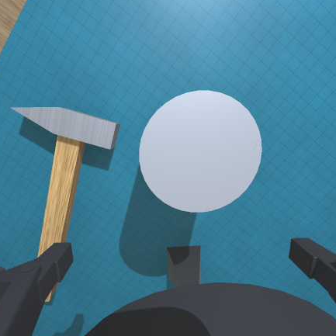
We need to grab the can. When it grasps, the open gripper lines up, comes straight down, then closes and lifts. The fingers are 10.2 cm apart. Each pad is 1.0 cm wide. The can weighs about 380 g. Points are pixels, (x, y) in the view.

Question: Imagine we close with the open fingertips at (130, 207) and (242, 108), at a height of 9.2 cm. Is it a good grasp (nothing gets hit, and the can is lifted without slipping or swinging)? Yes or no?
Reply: Yes
